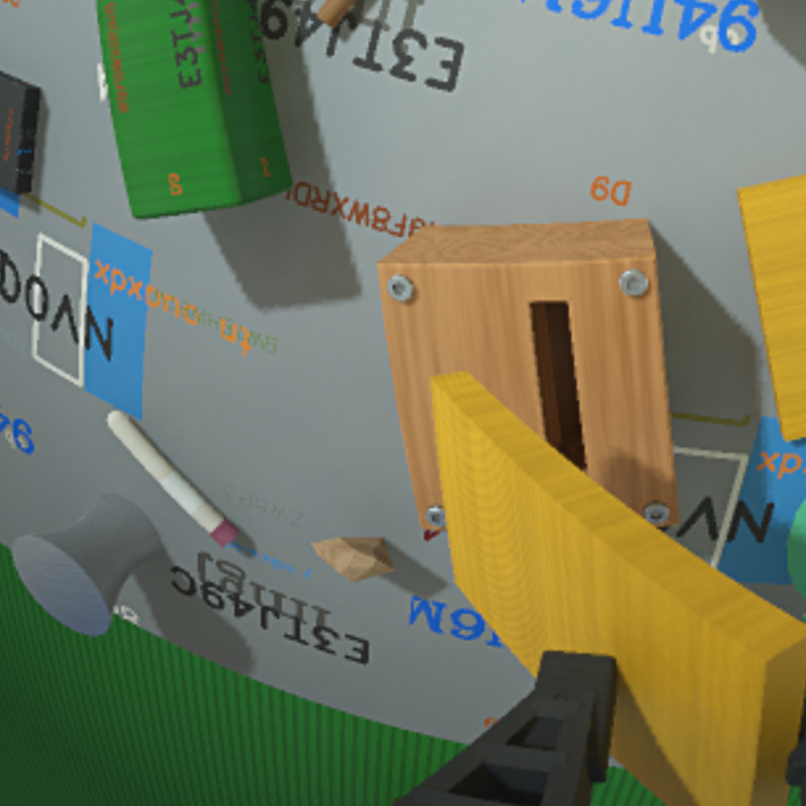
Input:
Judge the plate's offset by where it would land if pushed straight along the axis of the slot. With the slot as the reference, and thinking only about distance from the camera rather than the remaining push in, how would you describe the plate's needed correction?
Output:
Closer to the camera
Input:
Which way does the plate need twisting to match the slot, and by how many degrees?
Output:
Counterclockwise, 3°
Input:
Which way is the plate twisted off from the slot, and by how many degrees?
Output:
Clockwise, 3°
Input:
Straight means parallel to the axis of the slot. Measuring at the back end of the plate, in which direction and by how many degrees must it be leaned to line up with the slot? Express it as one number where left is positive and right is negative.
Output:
+34°
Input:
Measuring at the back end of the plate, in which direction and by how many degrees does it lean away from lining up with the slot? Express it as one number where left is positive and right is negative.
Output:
-34°
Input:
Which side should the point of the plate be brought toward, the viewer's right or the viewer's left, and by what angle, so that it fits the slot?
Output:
The viewer's right, 34°
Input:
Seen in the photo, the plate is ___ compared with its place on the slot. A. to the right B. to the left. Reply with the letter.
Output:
B
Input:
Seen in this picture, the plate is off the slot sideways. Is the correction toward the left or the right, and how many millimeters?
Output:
Toward the right, 15.7 mm
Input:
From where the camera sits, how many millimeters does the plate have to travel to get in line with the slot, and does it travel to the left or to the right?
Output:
15.7 mm, to the right
